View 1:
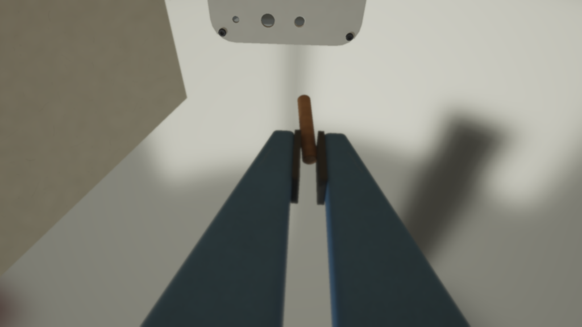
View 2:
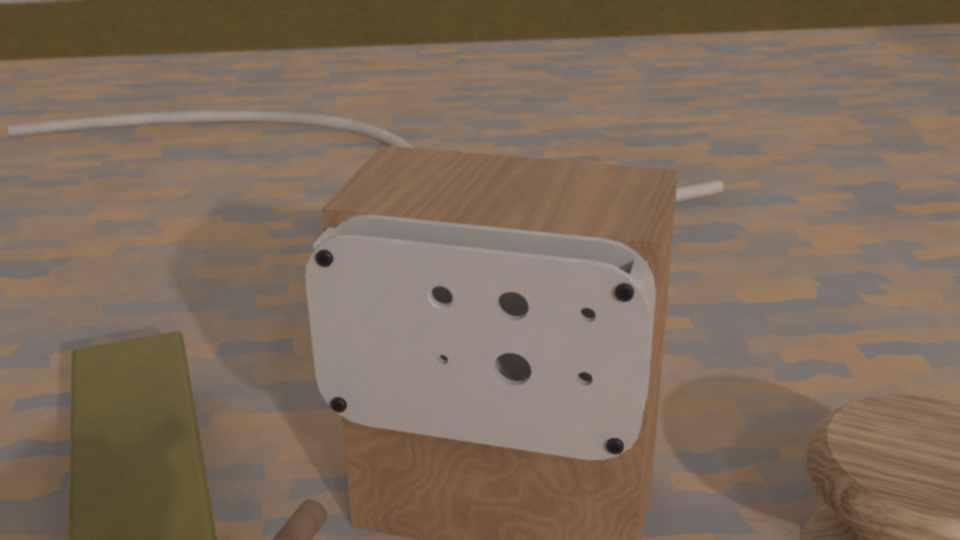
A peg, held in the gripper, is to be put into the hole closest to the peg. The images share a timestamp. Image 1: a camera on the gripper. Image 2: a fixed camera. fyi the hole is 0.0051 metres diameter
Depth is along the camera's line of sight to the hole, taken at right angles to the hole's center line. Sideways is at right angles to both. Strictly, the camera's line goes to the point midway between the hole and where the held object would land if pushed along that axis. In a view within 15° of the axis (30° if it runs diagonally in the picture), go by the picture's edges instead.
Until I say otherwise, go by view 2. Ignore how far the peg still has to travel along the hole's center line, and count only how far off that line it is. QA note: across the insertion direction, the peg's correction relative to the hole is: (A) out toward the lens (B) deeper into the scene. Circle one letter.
A

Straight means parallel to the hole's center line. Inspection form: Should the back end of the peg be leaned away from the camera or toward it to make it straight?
The back end should be leaned 5° away from the camera.

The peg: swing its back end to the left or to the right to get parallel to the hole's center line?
right
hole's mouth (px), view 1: (299, 21)
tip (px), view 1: (303, 99)
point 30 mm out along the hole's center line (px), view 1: (301, 49)
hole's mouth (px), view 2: (440, 297)
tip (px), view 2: (314, 511)
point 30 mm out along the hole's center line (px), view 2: (396, 371)
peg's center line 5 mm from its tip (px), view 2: (300, 528)
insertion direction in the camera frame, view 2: [0.26, -0.46, 0.85]
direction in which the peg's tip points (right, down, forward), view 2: [0.30, -0.35, 0.89]
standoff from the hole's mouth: 70 mm
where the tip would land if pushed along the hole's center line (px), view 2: (440, 300)
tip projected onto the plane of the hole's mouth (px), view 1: (300, 20)
